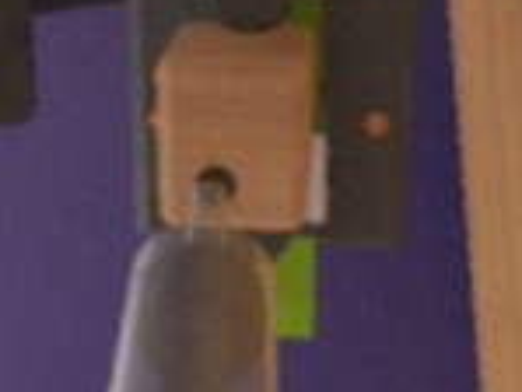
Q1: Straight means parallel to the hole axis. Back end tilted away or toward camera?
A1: away

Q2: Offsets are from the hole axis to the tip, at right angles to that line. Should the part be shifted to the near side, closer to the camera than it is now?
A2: No

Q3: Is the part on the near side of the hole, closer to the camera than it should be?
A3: Yes

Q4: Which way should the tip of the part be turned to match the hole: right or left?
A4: Right
